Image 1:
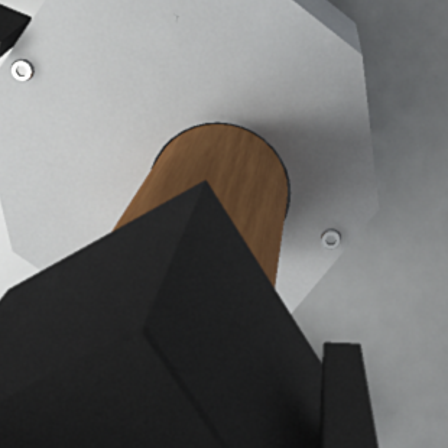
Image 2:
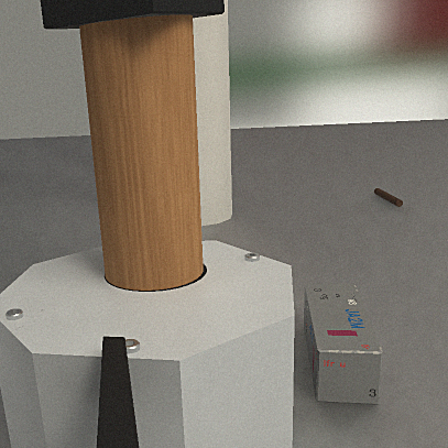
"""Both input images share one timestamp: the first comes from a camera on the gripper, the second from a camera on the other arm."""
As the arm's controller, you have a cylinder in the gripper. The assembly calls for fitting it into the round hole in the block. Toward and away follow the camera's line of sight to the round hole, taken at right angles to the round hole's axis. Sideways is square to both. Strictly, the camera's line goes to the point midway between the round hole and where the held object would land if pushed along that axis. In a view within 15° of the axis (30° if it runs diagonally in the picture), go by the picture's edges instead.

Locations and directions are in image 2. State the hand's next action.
It's lined up and straight, so guide it straight in.
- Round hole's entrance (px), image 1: (219,192)
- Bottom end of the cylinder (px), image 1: (219,190)
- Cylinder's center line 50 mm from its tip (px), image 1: (190,271)
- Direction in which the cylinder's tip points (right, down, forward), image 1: [0.00, -0.32, 0.95]
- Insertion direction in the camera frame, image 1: [0.00, -0.32, 0.95]
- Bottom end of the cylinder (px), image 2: (153,271)
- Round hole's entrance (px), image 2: (155,271)
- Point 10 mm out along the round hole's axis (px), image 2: (153,241)
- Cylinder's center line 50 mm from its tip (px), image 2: (142,110)
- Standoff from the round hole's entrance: 0 mm
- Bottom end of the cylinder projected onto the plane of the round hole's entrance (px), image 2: (153,271)
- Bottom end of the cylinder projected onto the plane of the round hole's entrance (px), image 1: (219,190)
